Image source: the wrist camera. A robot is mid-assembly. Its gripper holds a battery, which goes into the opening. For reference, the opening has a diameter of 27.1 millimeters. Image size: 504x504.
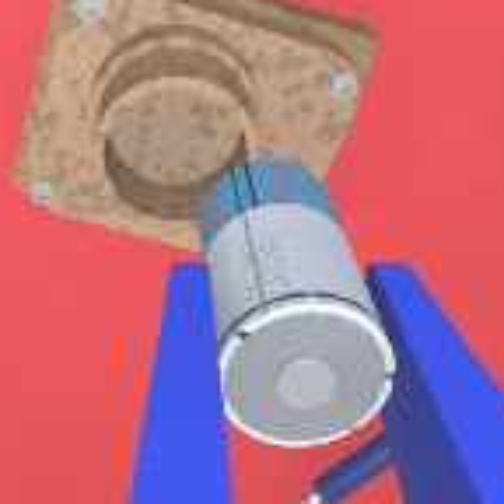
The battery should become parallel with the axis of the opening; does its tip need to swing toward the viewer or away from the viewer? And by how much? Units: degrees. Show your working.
Tip at (265,220)
50 mm back along its center line: (305,380)
If it were straight, that would be at (300,389)
The difference has a component of 8.4 px toward the viewer
At about 5.26 px/mm, that's 8.4 / 5.26 = 1.6 mm
Its rear end leans asin(1.6 / 50) = 2° that way, so its tip points away from the viewer
So: 2 degrees toward
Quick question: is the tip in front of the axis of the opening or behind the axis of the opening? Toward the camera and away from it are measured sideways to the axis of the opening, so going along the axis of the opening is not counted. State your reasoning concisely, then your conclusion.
Tip at (265,220), opening at (175,158)
Gap along the axis ≈ 1.8 mm
Pushed straight in, it lands at (264,215)
Its miss has a component of 69.1 px away from the viewer
Scale that way ≈ 4.65 px/mm
Offset = 69.1 / 4.65 = 14.9 mm
So: Behind
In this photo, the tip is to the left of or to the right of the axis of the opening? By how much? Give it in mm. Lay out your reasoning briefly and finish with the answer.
Tip at (265,220), opening at (175,158)
Gap along the axis ≈ 1.8 mm
Pushed straight in, it lands at (264,215)
Its miss has a component of 80.3 px to the right
Scale that way ≈ 5.23 px/mm
Offset = 80.3 / 5.23 = 15.4 mm
So: 15.4 mm right
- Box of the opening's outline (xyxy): [104, 89, 247, 220]
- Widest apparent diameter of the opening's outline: 144 px
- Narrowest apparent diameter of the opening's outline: 131 px
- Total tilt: 2 degrees
